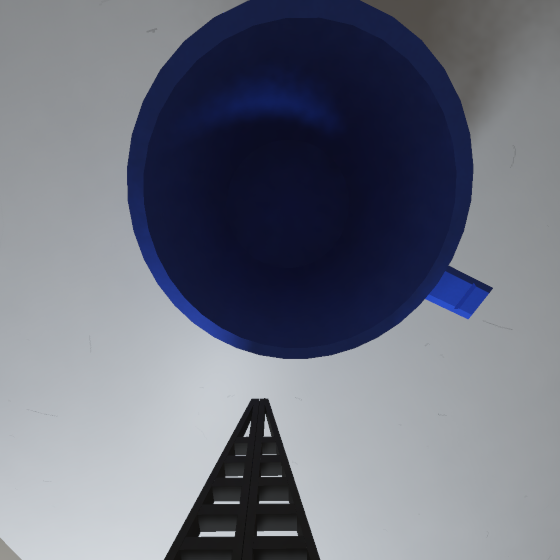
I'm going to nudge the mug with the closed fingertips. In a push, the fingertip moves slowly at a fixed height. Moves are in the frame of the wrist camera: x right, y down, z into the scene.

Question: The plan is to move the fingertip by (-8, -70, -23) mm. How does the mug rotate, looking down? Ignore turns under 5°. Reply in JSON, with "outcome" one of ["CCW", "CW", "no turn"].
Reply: {"outcome": "CW"}

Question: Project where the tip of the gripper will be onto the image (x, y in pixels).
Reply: (229, 217)

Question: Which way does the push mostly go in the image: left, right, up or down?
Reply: up

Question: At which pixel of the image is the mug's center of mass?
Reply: (303, 216)

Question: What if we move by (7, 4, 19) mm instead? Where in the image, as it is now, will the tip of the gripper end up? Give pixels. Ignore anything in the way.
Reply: (278, 390)

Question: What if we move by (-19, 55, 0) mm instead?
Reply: (214, 536)

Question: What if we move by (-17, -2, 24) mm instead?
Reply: (230, 373)

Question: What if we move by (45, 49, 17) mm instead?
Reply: (355, 485)
